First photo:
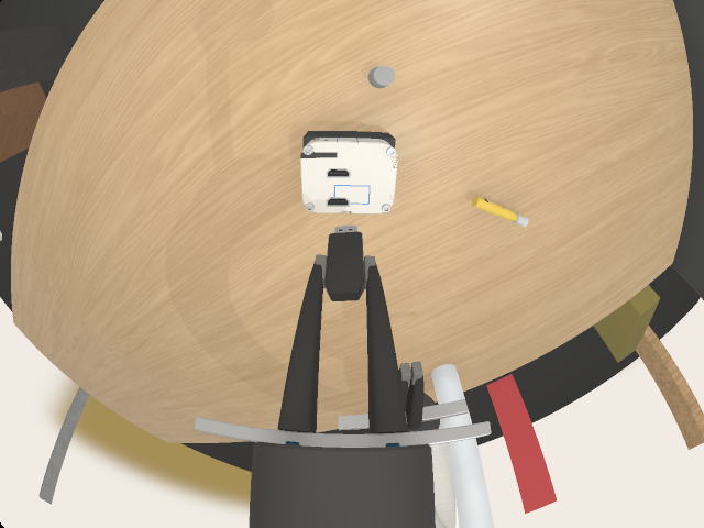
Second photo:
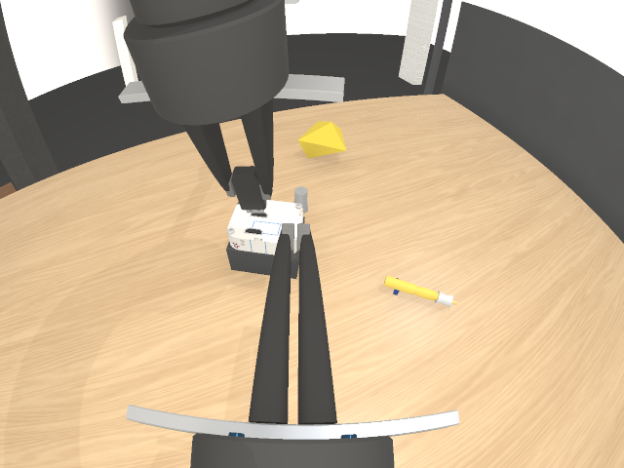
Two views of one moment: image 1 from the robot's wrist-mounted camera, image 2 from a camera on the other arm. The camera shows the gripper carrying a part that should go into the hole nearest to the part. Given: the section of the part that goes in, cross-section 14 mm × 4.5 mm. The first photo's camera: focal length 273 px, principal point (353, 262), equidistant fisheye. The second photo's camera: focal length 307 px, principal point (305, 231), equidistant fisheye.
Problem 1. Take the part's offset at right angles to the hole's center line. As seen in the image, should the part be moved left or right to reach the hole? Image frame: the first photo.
Left

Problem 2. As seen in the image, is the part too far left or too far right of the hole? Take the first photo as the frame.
Too far right

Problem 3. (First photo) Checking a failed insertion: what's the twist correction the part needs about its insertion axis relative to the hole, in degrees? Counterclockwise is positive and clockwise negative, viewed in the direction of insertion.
-7.0°

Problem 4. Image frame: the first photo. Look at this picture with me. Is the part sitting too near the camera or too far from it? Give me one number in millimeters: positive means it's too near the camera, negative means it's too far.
-4.8 mm

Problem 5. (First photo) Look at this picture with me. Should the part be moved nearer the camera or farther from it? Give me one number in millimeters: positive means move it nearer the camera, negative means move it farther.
+4.8 mm

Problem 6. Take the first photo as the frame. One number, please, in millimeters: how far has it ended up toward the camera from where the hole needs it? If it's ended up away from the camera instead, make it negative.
-4.8 mm

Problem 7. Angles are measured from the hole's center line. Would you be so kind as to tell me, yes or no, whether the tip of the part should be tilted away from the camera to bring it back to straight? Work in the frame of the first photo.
Yes
